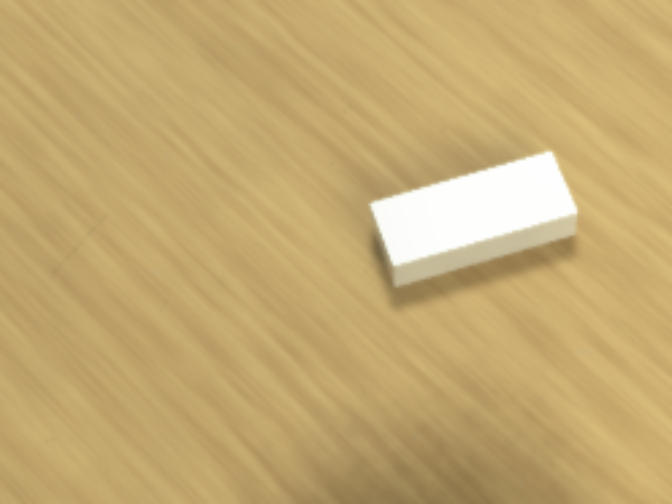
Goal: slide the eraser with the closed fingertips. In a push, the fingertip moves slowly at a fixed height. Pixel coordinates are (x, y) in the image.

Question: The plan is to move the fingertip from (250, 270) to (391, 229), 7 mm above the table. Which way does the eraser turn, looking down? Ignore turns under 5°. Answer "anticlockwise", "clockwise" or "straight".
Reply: straight
